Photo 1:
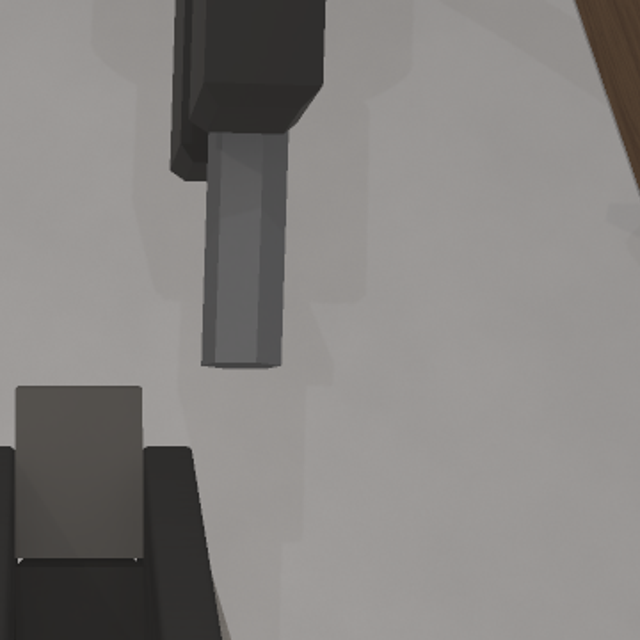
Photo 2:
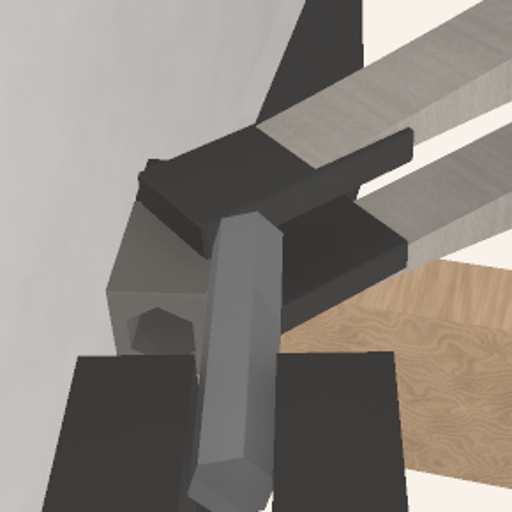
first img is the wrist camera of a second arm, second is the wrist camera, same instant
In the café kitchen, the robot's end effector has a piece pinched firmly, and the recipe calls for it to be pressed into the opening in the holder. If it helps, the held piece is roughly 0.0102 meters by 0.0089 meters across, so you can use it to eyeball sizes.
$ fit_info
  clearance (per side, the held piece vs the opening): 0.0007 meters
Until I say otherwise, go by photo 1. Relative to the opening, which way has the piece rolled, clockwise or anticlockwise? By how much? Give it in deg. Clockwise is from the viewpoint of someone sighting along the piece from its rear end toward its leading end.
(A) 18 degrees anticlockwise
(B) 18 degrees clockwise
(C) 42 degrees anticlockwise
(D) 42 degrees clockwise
B

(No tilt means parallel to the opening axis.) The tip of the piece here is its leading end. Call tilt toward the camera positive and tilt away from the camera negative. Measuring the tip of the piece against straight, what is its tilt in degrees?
-4°

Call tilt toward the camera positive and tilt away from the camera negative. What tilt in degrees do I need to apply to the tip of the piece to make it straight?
+4°

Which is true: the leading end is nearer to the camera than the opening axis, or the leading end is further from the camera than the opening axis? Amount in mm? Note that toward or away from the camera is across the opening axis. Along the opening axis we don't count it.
Nearer, 12.8 mm

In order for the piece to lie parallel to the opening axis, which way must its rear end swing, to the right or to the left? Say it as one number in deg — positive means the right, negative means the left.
-2

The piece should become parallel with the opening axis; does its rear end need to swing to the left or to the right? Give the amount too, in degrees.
Left, 2 degrees
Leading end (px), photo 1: [240, 365]
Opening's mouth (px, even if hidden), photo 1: [77, 393]
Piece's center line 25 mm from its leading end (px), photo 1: [247, 170]
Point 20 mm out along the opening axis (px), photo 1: [77, 253]
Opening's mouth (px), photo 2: [161, 335]
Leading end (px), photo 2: [247, 239]
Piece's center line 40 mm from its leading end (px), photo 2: [234, 449]
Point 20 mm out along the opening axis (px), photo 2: [136, 432]
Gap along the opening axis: 1.4 mm
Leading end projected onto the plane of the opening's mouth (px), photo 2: [249, 233]
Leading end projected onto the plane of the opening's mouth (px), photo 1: [240, 376]

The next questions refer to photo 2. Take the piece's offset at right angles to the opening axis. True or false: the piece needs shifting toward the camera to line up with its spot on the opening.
False

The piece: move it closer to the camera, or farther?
Farther

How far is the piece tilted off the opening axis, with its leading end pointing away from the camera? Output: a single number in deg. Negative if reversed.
3

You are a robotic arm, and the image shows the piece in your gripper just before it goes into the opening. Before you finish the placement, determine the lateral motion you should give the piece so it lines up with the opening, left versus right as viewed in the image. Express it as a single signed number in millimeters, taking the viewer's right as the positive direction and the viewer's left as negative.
-9.3 mm
